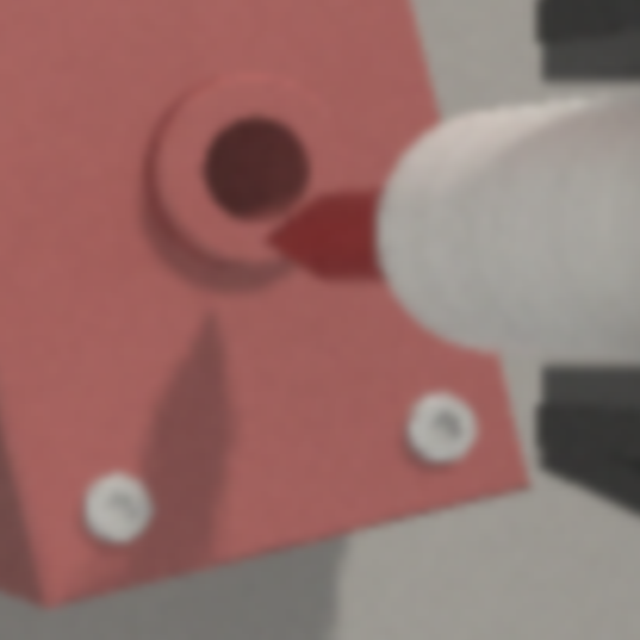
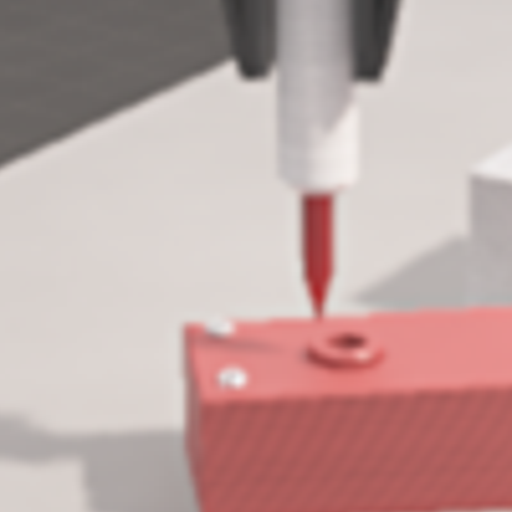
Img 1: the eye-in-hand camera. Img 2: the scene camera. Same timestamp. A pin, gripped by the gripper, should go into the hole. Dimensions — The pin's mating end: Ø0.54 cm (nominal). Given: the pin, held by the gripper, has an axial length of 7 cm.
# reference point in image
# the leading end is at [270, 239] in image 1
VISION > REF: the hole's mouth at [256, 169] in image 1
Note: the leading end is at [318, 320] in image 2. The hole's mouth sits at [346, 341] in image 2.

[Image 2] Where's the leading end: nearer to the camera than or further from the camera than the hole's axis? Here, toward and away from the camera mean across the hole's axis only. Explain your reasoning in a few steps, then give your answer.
Image 2: leading end at [318, 320], hole at [346, 341]
Image 1: leading end at [270, 239], hole at [256, 169]
Let g be the gap along the axis, d the offset away from image 2's camera, and s the offset to the right in image 2
s ≈ -4.4 mm
In image 2 it looks 3.4 mm out along the axis: 0.93 g + 0.37 d = 3.4
In image 1 it looks 0.4 mm out along the axis: 0.43 g - 0.9 d - 0.01 s = 0.4
Solving: g = 3.2 mm, d = 1.1 mm
Answer: Further
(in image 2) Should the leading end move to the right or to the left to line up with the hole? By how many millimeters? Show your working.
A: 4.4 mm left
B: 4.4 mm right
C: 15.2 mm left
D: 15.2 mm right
Leading end at [318, 320], hole at [346, 341]
Gap along the axis ≈ 3.2 mm
Pushed straight in, it lands at [318, 339]
Its miss has a component of 27.7 px to the left
Scale that way ≈ 6.3 px/mm
Offset = 27.7 / 6.3 = 4.4 mm
Answer: B
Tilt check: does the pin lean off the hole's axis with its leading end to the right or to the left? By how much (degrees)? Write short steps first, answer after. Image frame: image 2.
Leading end at [318, 320]
50 mm back along its center line: [315, 18]
If it were straight, that would be at [316, 17]
The difference has a component of 1.1 px to the left
At about 6.51 px/mm, that's 1.1 / 6.51 = 0.2 mm
Its back end leans asin(0.2 / 50) = 0° that way
Answer: 0°
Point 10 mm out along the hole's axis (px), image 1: [336, 161]
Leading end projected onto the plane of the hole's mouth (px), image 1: [246, 240]
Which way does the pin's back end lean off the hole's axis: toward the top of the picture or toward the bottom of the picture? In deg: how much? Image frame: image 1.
0°
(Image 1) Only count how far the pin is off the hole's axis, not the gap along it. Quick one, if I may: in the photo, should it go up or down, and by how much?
Up, 4.4 mm
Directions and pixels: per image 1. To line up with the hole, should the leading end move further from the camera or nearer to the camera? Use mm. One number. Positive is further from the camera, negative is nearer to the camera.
+1.0
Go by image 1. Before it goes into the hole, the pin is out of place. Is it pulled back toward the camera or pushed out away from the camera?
Pulled back
